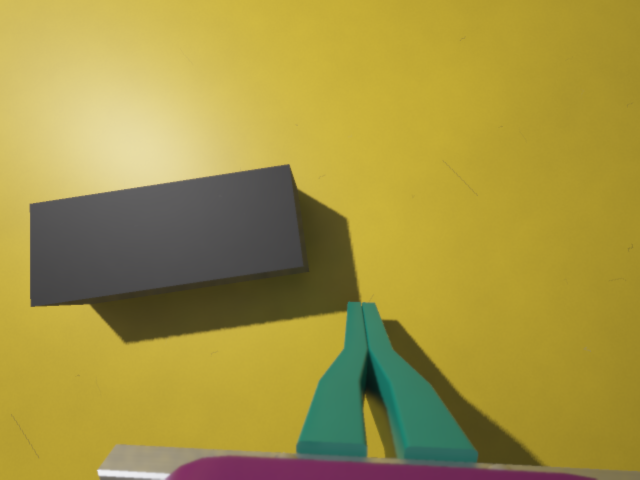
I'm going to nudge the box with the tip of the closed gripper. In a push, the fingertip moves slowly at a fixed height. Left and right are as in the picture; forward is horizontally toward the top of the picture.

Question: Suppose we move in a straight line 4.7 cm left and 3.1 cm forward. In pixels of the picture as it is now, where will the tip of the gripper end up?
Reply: (232, 238)

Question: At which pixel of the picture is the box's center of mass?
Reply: (180, 240)

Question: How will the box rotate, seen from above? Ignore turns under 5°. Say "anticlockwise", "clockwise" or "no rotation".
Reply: anticlockwise

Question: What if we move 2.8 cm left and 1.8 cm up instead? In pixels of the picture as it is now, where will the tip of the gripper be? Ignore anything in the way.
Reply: (273, 328)
